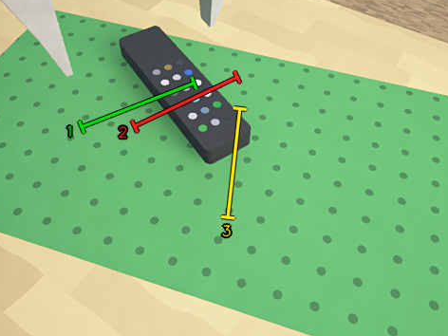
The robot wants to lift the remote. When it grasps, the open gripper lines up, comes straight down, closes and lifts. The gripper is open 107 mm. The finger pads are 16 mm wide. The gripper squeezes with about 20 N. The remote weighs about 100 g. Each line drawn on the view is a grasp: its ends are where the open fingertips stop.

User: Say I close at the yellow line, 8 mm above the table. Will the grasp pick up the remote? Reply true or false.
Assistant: false
